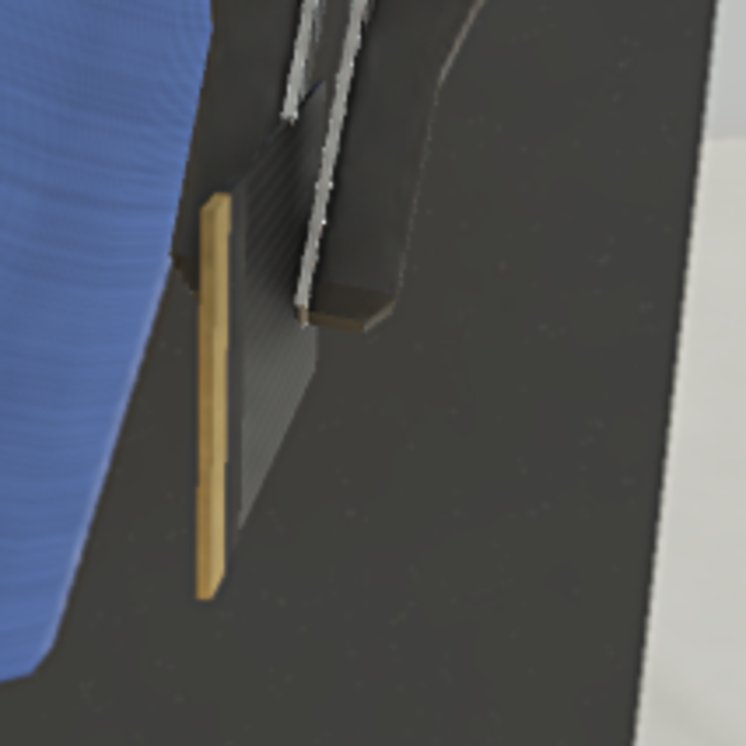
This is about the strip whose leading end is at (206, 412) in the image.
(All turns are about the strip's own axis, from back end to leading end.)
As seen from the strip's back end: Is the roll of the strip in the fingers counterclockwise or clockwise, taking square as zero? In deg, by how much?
8° clockwise
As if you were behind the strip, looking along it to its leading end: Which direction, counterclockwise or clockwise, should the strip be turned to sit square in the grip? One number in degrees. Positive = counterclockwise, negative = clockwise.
8
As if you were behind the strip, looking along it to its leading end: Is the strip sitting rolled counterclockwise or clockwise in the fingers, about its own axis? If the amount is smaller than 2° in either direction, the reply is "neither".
Clockwise
